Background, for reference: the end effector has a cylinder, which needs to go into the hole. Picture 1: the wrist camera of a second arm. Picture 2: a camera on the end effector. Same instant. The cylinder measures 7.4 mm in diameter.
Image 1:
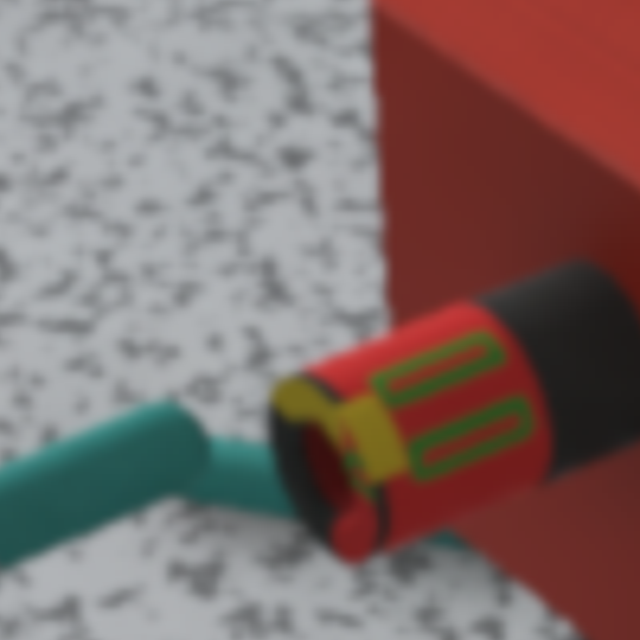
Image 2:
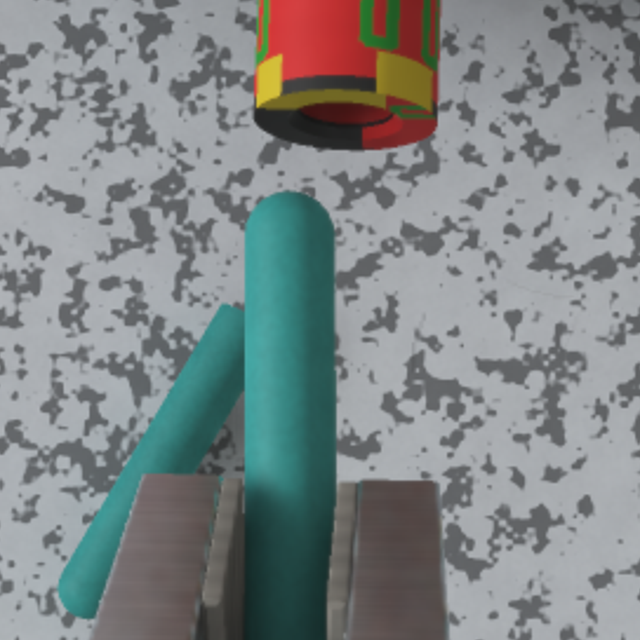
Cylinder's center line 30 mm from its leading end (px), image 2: (290, 557)
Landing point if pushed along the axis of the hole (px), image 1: (287, 397)
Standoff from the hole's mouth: 7.8 mm
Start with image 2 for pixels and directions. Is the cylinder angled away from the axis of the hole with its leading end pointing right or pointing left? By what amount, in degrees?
Left, 2°
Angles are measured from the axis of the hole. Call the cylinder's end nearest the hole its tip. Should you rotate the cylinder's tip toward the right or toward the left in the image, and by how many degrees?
Toward the right, 2°
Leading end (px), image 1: (202, 432)
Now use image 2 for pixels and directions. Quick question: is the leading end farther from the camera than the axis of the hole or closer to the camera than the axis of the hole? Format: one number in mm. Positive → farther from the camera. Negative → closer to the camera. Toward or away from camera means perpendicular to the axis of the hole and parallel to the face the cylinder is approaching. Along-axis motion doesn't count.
-4.4
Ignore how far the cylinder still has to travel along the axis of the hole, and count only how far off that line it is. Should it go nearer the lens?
No
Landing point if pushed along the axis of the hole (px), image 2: (293, 101)
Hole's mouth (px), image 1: (320, 471)
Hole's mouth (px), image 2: (345, 121)
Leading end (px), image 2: (289, 193)
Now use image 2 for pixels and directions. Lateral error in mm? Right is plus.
-4.4 mm
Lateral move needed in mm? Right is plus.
4.4 mm
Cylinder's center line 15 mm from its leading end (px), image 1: (37, 503)
